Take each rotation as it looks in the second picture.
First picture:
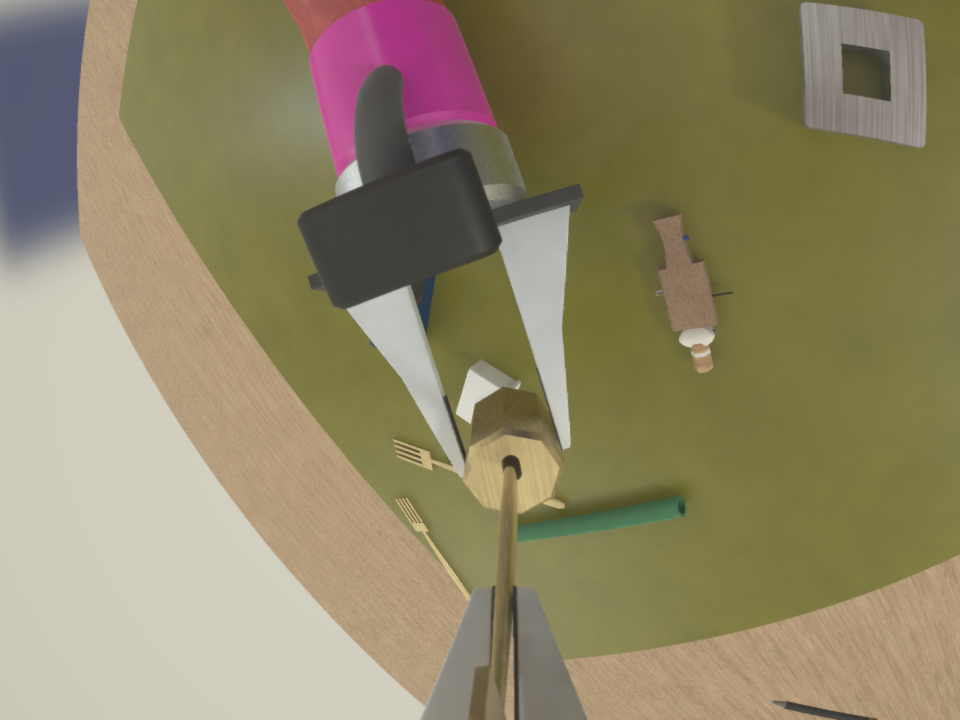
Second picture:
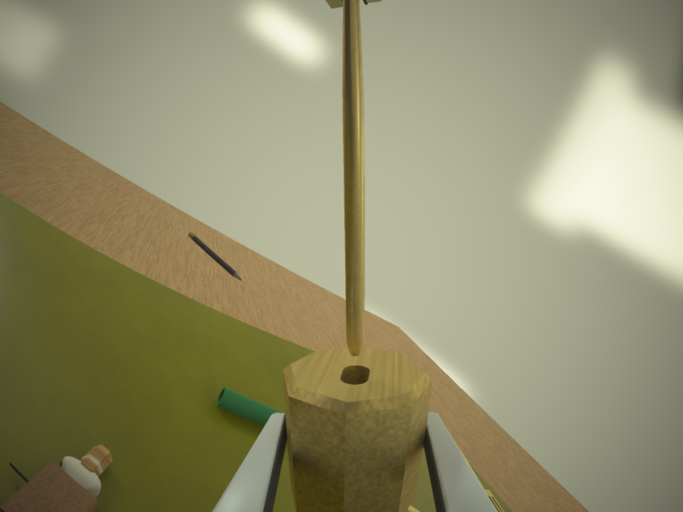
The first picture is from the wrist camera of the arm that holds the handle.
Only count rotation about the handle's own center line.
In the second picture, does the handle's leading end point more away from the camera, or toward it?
Away
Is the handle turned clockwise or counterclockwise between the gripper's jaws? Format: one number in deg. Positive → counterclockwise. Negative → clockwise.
12
